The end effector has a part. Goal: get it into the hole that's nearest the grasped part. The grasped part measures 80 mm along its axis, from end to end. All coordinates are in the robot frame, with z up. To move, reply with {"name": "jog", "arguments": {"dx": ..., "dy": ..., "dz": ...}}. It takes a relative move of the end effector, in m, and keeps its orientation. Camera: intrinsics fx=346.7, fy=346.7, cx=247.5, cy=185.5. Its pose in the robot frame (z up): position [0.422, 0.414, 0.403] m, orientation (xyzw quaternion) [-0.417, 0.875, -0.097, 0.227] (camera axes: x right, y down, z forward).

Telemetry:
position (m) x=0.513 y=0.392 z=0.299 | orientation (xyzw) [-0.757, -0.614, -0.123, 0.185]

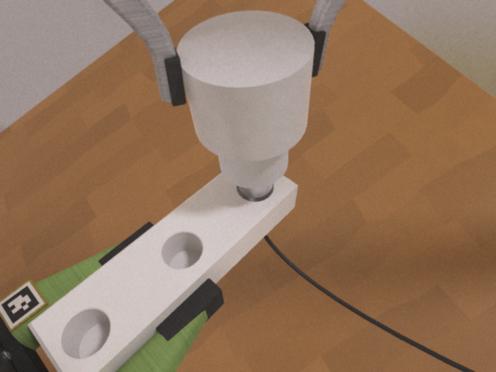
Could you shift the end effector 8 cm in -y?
{"name": "jog", "arguments": {"dx": 0.000, "dy": -0.080, "dz": 0.000}}

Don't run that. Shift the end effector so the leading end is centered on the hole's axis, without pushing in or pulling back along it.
{"name": "jog", "arguments": {"dx": 0.000, "dy": 0.000, "dz": 0.000}}
